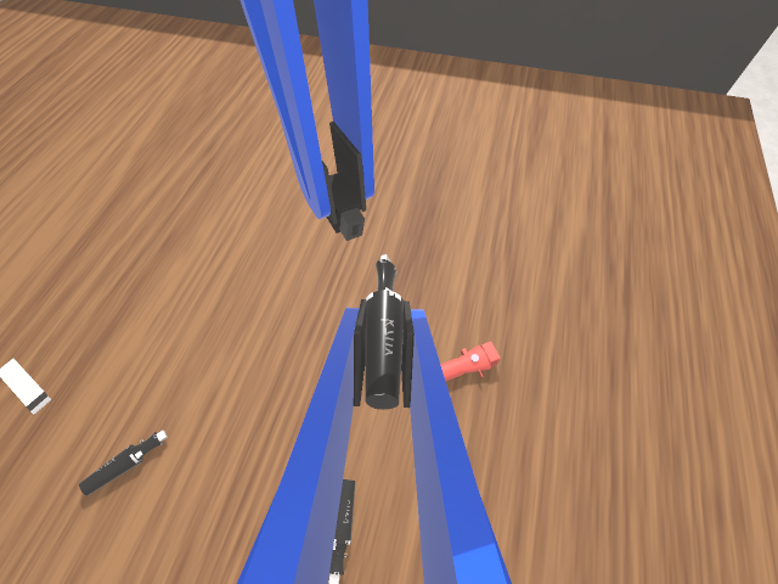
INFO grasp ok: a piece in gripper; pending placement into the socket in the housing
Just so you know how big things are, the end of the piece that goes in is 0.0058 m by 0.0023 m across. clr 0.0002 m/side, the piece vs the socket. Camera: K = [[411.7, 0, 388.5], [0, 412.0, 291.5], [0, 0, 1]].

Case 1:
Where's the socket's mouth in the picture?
x=355, y=230
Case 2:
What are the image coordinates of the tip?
x=386, y=259
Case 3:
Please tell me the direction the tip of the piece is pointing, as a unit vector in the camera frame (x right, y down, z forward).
[0.02, -0.76, 0.65]
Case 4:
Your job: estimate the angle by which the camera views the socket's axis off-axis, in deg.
58
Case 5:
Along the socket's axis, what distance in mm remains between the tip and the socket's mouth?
19 mm
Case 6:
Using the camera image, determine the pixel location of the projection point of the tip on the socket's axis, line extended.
x=378, y=266
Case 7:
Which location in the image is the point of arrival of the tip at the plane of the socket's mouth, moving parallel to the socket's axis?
x=362, y=222
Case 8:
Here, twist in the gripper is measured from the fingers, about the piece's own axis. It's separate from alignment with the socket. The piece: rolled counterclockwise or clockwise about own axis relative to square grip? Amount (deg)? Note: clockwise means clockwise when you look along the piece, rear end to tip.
Unclear from this view: somewhere between 17 degrees counterclockwise and 54 degrees counterclockwise. I'd look again from closer, or from another side.
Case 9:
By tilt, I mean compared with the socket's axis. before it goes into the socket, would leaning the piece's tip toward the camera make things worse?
no
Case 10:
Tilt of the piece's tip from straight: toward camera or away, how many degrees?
Away, 24°
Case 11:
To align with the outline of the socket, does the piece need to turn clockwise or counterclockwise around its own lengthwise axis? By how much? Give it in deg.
Can't tell exactly from this view: somewhere between 46 degrees clockwise and 9 degrees clockwise. A closer look or another angle would help.
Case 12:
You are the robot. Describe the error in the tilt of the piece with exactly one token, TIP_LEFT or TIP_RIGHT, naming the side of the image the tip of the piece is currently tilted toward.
TIP_RIGHT
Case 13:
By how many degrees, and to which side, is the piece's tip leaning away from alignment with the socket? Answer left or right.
24 degrees, right
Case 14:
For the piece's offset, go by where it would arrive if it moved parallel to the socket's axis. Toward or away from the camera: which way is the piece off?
Toward the camera
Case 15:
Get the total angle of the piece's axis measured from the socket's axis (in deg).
34
